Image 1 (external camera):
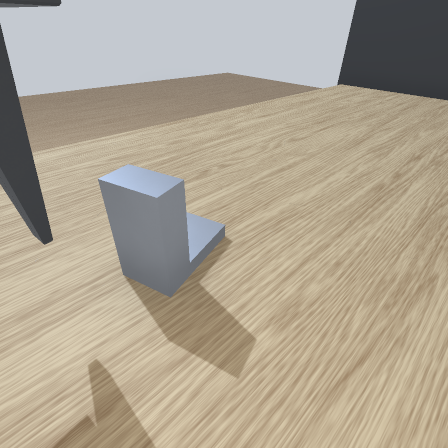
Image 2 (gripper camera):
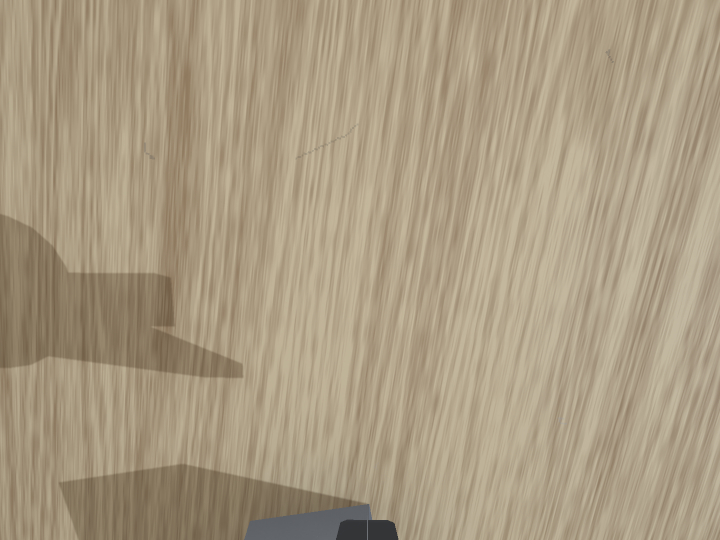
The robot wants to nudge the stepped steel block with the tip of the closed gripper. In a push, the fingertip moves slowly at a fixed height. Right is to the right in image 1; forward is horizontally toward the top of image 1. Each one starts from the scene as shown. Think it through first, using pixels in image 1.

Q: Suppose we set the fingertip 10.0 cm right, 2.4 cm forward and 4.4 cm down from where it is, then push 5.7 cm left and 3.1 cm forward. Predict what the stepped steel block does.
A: Center of mass: (161, 234)
Path: (243, 272) to (163, 240)
Looking along the push, its line passes 1.5 cm right of the center of mass.
Pushing on the right turns it counterclockwise.
Answer: It slides, and turns counterclockwise by about 55° (seen from above).

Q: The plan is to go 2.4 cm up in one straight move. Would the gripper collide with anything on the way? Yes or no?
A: Path of the gripper's tip: (44, 239) to (24, 196)
Height above the table: 5.1 cm to 7.4 cm
Nothing is in the way.
Answer: No
